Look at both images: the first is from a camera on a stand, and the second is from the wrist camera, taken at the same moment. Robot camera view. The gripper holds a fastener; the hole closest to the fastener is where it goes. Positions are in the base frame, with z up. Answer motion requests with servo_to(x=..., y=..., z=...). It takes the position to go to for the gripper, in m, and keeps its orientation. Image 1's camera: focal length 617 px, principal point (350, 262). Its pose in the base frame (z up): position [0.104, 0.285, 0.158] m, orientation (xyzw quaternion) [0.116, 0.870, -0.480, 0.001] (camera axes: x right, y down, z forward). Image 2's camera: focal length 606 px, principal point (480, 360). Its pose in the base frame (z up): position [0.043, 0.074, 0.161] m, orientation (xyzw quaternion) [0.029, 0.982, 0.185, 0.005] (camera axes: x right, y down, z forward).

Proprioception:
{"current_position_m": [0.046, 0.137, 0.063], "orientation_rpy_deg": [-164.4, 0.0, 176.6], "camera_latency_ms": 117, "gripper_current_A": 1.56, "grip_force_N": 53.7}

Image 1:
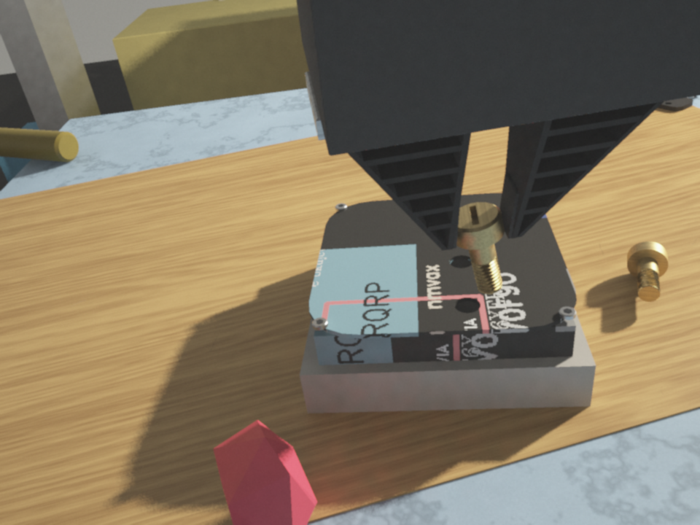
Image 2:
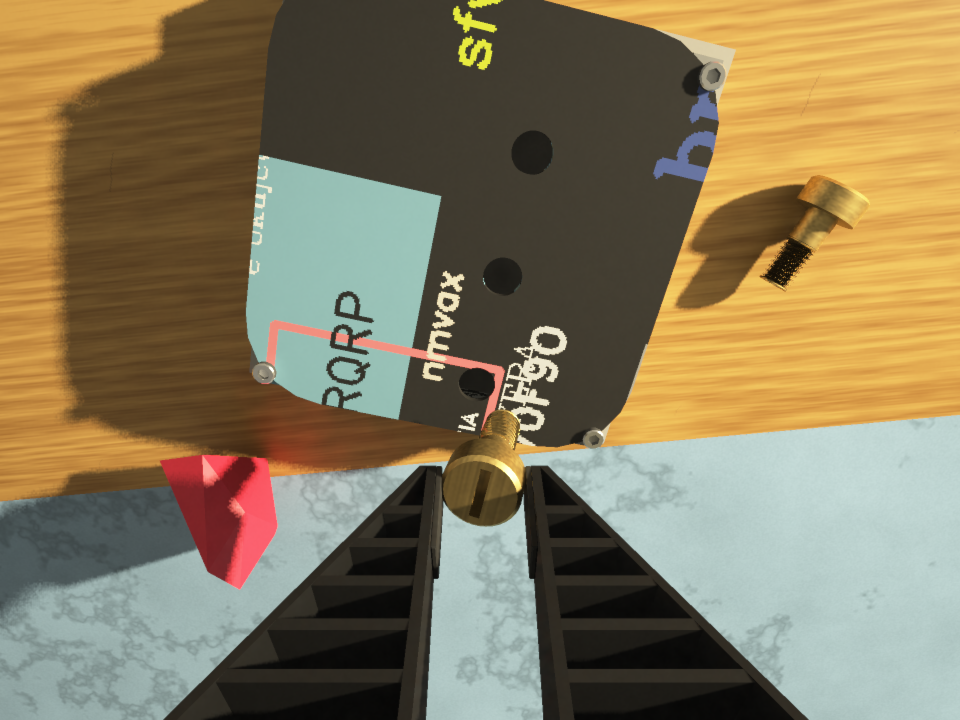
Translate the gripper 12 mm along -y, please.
servo_to(x=0.046, y=0.125, z=0.063)
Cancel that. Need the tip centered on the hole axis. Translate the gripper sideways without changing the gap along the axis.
servo_to(x=0.052, y=0.131, z=0.063)
